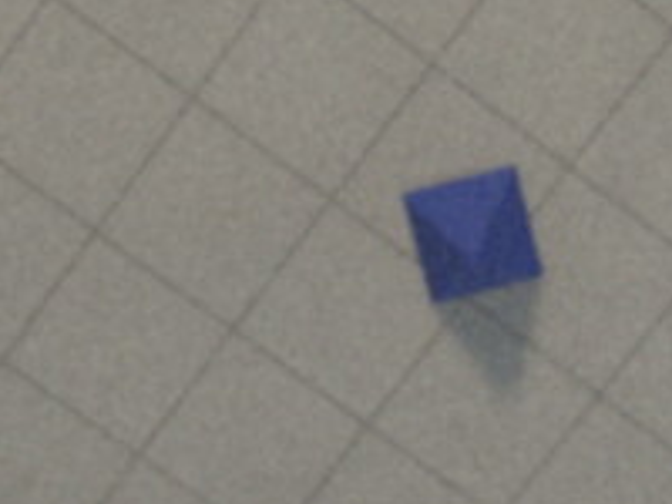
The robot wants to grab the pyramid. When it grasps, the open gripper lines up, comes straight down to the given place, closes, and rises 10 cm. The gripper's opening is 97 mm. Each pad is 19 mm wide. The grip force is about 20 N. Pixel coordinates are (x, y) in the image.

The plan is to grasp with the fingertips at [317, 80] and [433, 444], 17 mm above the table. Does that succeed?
No.
